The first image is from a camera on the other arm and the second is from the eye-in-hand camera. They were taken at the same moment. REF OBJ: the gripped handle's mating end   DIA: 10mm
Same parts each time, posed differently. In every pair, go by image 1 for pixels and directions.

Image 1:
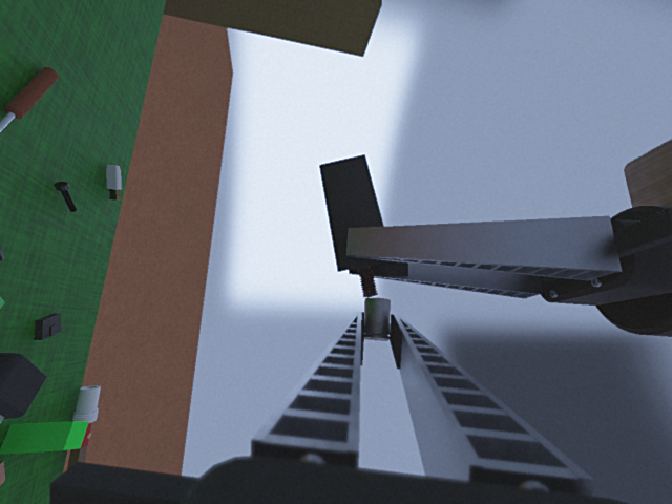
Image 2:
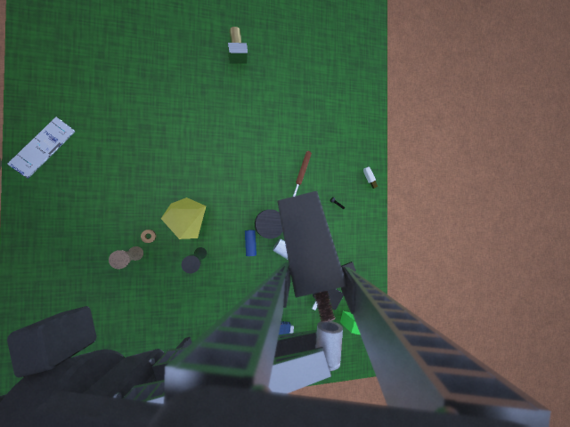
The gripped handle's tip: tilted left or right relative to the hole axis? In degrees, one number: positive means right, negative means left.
14.4
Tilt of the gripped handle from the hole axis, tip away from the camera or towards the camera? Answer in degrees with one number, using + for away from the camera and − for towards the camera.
18.6
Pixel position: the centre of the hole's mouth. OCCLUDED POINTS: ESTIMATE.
(377, 299)
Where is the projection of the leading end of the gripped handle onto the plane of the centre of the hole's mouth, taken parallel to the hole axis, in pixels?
(370, 299)

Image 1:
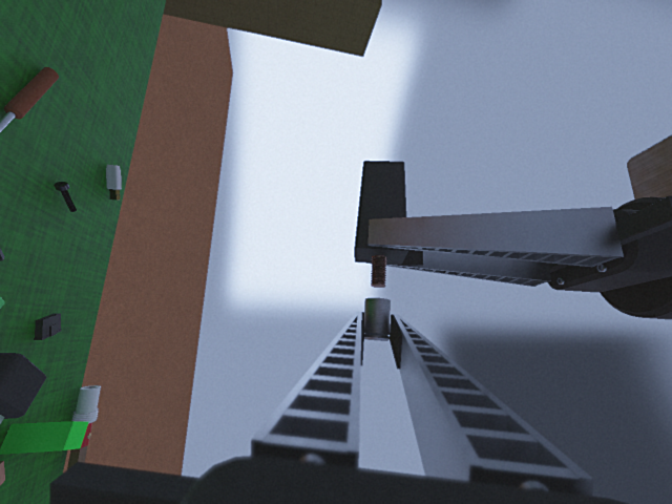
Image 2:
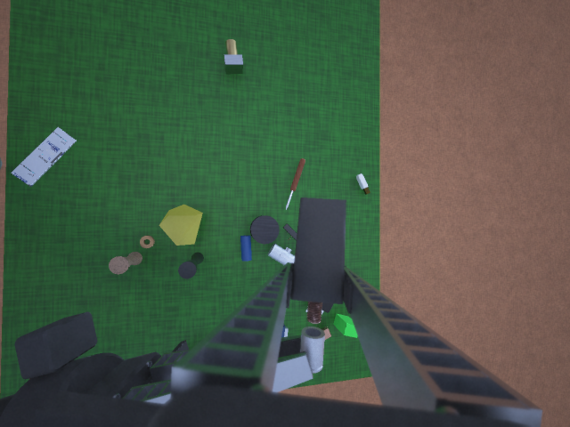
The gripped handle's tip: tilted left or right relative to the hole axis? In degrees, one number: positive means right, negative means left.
0.0
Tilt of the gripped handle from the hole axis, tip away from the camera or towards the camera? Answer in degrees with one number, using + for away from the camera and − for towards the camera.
0.0
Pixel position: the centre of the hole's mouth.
(377, 299)
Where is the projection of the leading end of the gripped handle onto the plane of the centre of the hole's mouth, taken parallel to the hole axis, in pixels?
(377, 299)

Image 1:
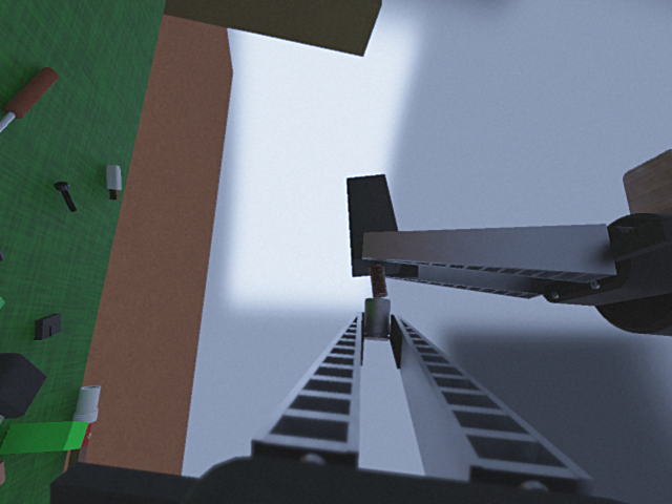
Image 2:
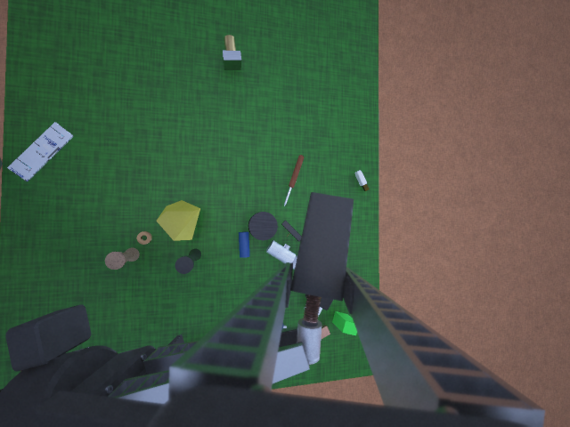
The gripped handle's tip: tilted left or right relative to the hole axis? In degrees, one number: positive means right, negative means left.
9.4
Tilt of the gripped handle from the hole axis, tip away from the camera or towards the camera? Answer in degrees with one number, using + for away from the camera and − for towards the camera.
-5.7
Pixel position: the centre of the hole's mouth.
(377, 299)
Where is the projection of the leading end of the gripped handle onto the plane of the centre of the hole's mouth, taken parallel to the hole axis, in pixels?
(380, 300)

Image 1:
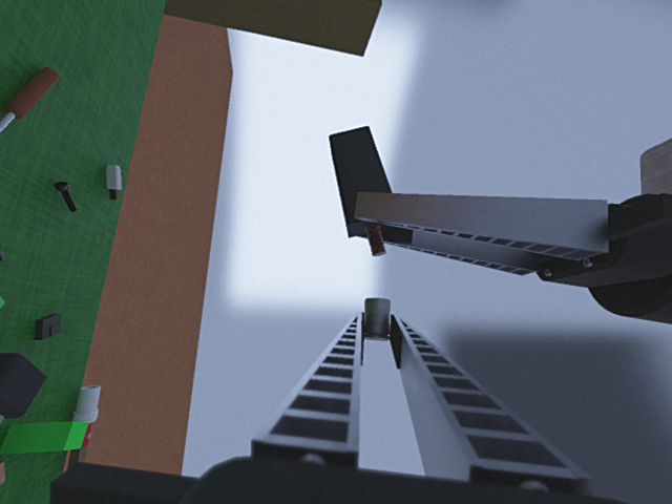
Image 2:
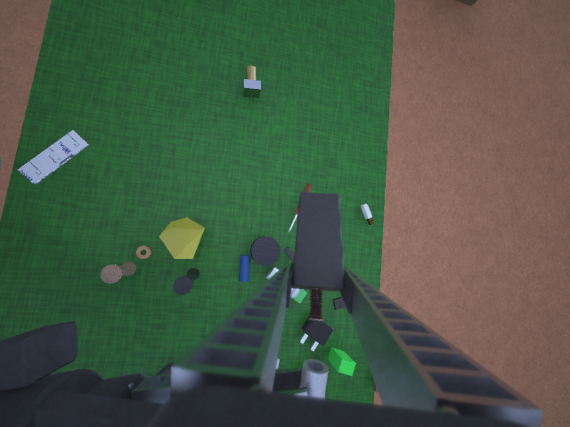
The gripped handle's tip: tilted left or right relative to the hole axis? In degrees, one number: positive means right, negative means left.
16.7
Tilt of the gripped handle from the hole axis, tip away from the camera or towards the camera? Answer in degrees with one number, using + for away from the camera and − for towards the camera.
7.2
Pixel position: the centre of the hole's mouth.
(377, 299)
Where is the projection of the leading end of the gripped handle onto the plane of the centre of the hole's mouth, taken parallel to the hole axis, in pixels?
(377, 298)
